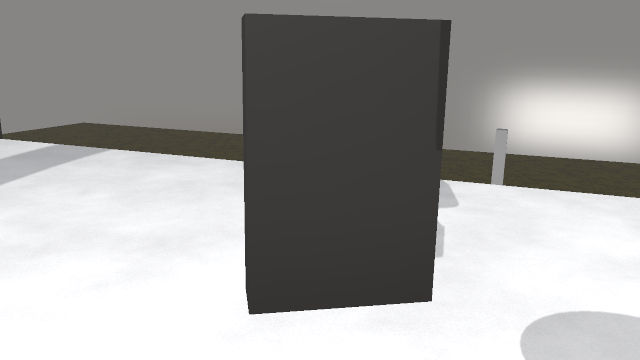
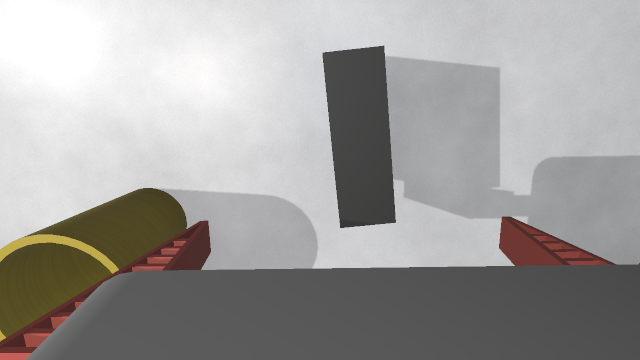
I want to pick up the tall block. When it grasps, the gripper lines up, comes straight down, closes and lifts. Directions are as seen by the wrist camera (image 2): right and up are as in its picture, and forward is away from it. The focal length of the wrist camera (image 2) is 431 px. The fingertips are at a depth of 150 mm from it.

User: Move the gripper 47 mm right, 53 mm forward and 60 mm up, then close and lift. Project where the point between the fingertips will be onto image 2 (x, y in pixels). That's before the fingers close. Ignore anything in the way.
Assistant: [444, 91]

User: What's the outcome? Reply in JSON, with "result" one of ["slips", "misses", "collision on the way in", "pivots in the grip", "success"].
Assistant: {"result": "collision on the way in"}
